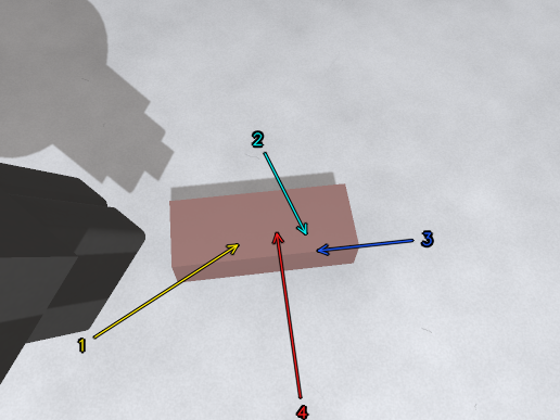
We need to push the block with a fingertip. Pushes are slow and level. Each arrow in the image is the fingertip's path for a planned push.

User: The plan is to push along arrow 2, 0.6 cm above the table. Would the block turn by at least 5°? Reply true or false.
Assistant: true
